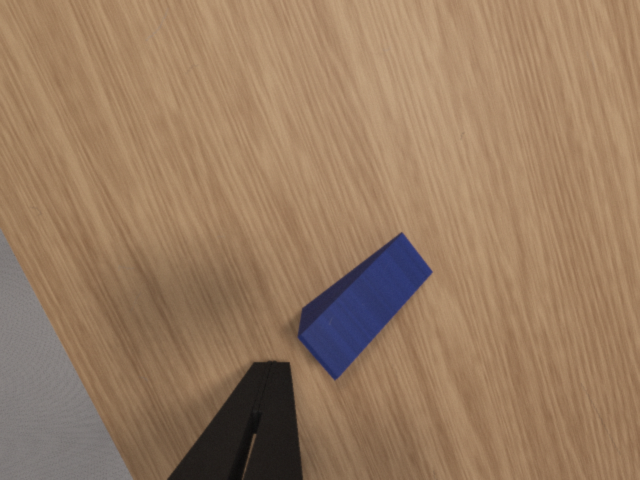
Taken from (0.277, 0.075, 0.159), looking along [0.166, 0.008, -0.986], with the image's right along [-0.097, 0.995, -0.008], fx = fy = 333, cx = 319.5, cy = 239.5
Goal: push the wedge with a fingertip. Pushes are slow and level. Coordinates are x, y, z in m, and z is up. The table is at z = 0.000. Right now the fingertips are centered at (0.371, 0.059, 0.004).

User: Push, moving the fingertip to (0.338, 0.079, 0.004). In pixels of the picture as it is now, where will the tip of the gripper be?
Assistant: (317, 311)

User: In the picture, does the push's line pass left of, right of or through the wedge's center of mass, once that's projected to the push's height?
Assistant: Left of it

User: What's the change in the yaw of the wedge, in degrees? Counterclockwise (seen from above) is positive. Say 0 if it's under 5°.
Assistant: -9

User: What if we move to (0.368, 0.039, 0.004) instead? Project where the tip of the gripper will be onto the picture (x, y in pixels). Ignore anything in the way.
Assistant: (234, 360)
